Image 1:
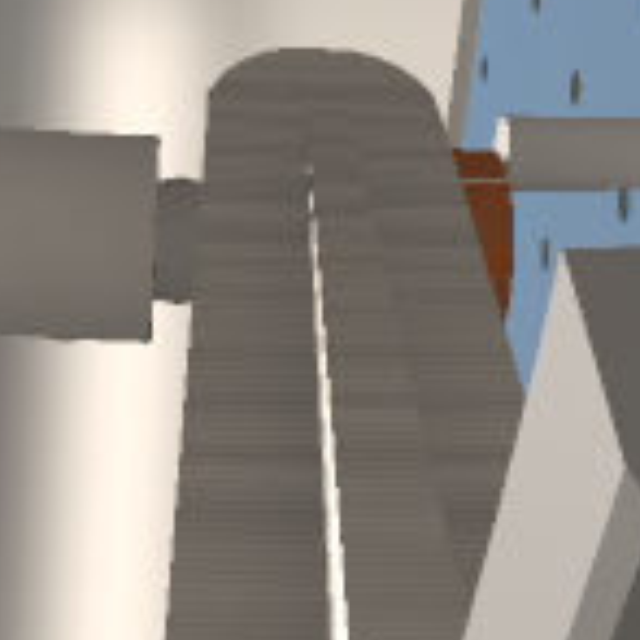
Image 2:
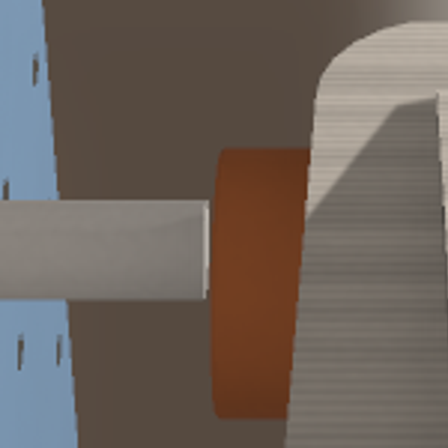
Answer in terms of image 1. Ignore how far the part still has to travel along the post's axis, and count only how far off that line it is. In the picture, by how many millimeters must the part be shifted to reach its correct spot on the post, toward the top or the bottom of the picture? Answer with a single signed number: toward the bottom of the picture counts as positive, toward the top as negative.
-7.5 mm

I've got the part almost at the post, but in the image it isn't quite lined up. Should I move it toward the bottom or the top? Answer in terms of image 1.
top

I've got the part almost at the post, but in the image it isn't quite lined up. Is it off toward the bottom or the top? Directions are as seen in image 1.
bottom

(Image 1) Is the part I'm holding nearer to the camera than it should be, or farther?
It's nearer than it should be.

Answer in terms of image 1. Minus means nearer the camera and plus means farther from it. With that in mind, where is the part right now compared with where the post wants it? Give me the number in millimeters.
-3.7 mm
